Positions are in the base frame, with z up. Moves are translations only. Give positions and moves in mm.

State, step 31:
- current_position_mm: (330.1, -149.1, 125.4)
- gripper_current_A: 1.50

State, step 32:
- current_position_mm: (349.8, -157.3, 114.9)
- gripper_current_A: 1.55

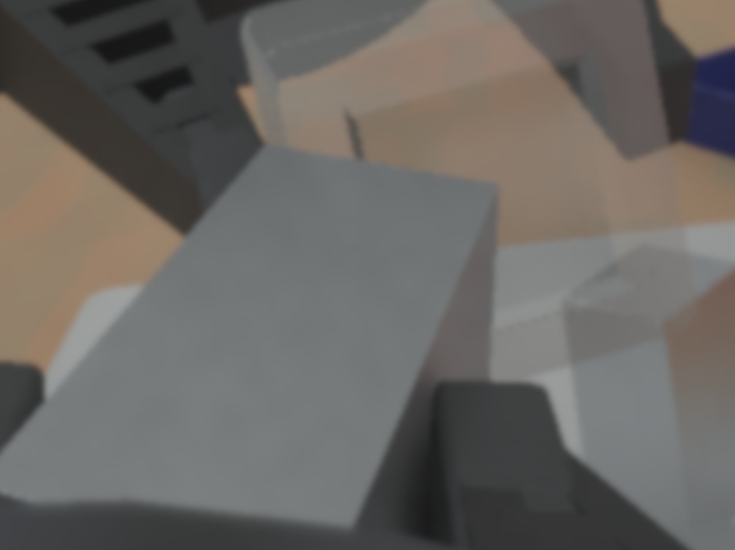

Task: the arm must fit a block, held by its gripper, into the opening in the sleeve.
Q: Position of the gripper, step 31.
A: (330.1, -149.1, 125.4)
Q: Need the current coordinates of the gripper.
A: (349.8, -157.3, 114.9)
